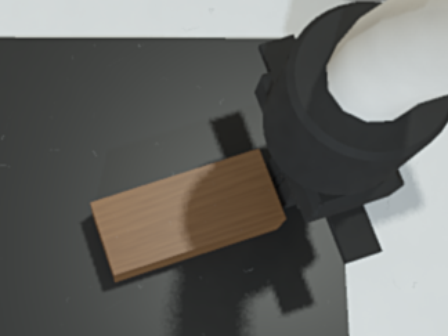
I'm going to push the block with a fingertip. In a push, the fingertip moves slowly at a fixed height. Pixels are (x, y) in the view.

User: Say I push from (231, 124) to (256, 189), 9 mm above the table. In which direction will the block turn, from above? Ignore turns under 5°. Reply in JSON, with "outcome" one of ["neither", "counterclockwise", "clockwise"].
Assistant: {"outcome": "clockwise"}
